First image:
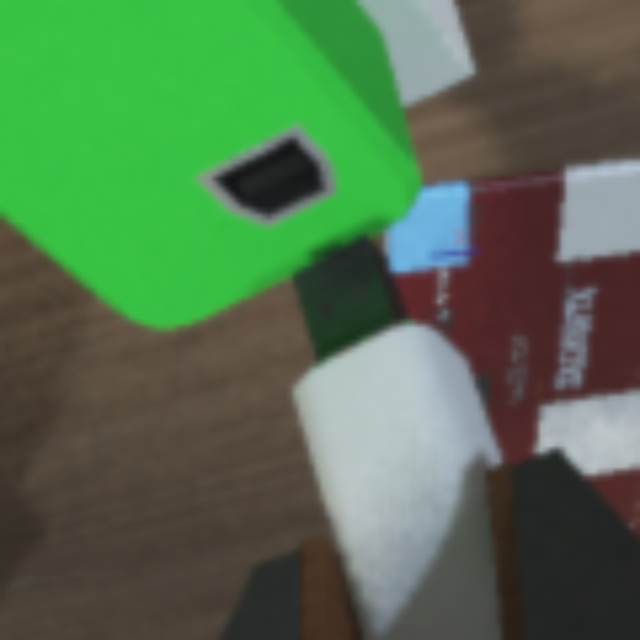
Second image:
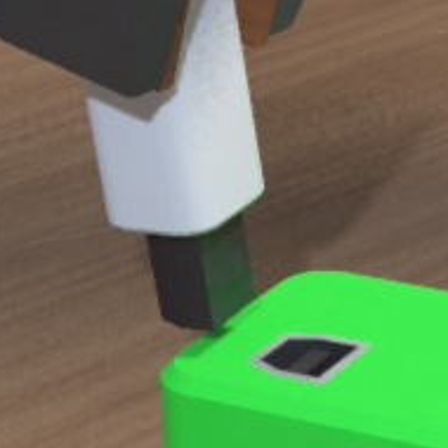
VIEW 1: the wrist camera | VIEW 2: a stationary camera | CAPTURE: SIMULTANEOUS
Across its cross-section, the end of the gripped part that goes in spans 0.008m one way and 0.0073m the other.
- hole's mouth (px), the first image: (274, 180)
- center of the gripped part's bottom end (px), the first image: (346, 269)
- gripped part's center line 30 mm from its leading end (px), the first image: (436, 551)
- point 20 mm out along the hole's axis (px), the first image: (306, 363)
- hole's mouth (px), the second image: (306, 355)
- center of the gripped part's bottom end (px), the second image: (206, 313)
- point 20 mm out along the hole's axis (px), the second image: (299, 174)
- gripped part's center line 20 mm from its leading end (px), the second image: (175, 135)
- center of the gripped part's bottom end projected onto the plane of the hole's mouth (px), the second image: (207, 337)
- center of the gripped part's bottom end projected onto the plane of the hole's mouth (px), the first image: (341, 246)
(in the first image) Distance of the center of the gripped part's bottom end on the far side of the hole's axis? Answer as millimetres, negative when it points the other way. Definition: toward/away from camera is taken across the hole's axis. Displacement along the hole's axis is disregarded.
10.7
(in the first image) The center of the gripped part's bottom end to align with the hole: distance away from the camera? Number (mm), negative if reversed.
-10.7
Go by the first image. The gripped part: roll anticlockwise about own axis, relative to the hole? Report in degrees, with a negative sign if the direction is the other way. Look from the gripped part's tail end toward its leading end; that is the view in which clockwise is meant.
0
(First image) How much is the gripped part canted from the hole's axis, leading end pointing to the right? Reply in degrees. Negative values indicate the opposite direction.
-5
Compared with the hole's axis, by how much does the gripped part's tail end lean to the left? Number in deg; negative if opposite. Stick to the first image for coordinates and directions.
-5
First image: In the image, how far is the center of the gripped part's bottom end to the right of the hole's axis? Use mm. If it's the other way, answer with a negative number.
4.8
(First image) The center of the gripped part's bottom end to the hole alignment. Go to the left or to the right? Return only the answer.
left
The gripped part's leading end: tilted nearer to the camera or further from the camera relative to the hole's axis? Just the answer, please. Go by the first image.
nearer
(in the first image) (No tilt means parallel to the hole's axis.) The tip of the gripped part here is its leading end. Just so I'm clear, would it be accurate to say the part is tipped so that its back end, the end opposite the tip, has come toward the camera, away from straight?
No
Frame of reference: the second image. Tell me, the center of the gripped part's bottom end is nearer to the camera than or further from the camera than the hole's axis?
further
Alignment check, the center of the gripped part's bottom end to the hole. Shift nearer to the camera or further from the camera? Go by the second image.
nearer
